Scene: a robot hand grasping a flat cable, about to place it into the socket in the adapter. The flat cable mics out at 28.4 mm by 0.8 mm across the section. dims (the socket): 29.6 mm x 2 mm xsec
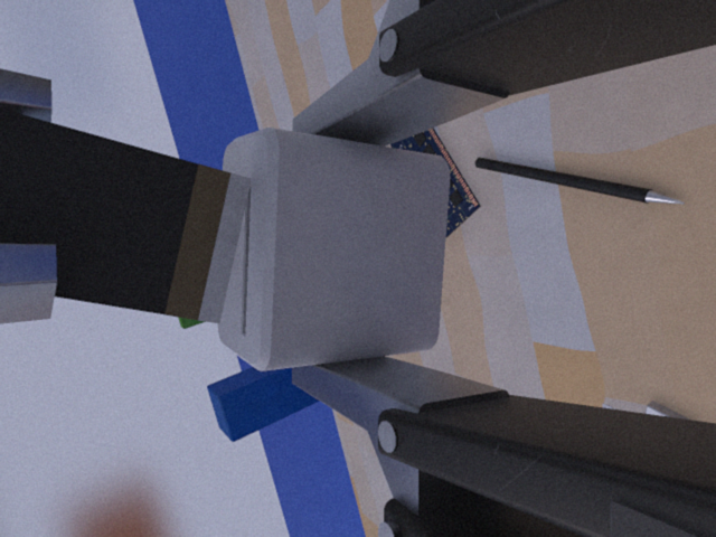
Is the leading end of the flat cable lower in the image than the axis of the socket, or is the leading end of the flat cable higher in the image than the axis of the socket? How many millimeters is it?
1.9 mm higher
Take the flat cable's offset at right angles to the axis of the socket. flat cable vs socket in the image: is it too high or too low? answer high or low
high
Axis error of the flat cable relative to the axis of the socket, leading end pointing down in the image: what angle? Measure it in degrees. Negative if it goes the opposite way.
12
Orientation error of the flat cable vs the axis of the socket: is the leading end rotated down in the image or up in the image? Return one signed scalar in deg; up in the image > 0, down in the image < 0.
-12
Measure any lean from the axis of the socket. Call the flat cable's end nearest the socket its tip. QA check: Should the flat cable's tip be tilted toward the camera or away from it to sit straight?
The tip should be tilted 11° away from the camera.
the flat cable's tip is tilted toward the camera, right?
yes
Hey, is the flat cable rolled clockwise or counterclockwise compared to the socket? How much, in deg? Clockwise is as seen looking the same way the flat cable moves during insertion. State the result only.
2° counterclockwise
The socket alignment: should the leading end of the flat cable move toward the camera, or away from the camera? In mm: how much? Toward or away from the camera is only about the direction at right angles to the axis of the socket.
2.4 mm away
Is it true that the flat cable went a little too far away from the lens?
No
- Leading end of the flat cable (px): [235, 250]
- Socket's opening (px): [245, 260]
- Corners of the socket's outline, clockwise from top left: [246, 185], [250, 185], [244, 335], [241, 332]
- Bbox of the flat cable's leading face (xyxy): [219, 180, 251, 321]
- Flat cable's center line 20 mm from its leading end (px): [123, 225]
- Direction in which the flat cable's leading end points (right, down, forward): [0.90, 0.21, 0.38]
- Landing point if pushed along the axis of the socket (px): [250, 251]
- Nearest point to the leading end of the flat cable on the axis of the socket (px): [231, 260]
